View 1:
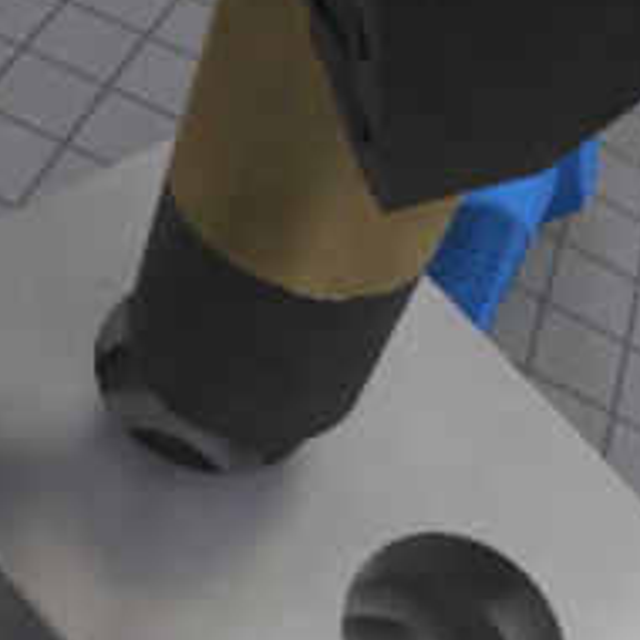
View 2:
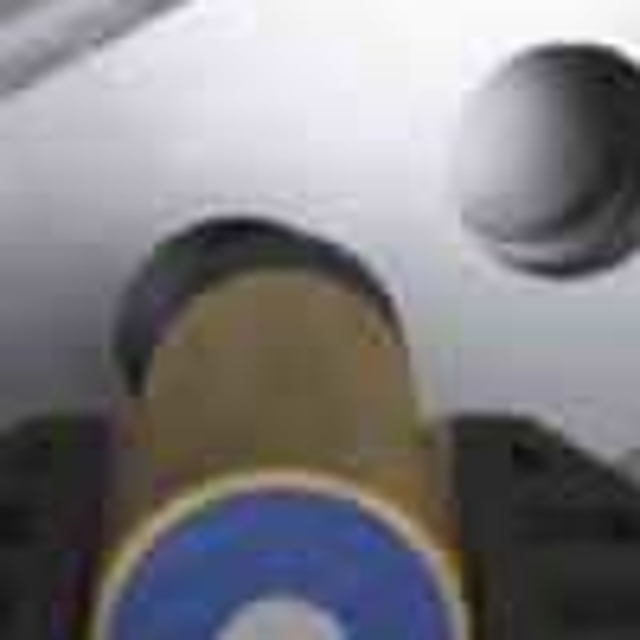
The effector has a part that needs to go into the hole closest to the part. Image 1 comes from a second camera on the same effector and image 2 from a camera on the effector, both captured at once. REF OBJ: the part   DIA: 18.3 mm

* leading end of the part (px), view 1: [245, 348]
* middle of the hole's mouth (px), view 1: [210, 370]
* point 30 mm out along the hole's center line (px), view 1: [336, 100]
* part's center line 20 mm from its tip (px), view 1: [325, 144]
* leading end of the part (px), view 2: [280, 351]
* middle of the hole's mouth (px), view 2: [237, 336]
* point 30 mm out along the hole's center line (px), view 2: [273, 433]
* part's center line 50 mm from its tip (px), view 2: [280, 558]
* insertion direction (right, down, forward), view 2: [-0.09, -0.16, 0.98]
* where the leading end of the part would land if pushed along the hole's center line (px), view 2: [272, 332]
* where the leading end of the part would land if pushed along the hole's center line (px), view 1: [221, 398]
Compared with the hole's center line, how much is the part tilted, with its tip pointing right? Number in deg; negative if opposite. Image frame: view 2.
5
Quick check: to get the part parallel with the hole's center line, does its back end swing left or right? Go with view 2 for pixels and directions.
right
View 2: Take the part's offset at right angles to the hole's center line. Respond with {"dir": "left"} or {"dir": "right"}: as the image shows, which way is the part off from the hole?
{"dir": "right"}
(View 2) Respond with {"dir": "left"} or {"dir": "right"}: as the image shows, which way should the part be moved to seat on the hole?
{"dir": "left"}
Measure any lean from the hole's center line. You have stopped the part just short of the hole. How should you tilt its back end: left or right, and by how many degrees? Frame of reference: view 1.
Right, 3°
